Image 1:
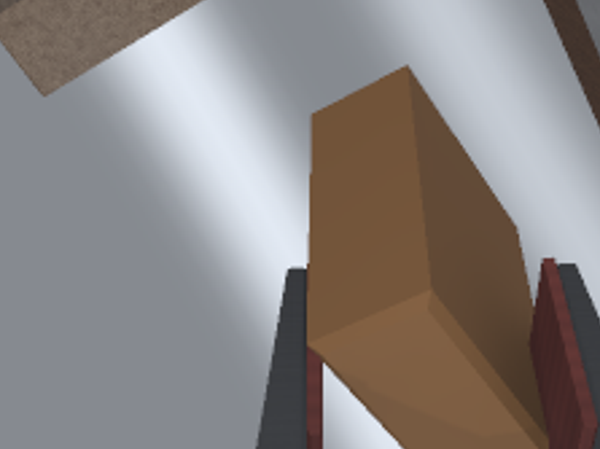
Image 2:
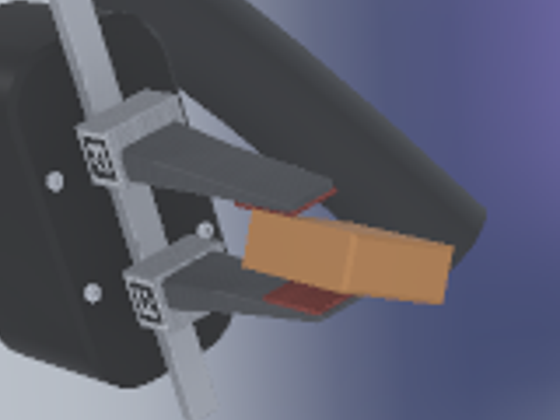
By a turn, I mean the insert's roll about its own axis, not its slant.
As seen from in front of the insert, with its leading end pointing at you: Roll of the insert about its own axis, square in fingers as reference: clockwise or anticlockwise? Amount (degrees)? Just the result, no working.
Clockwise, 31°
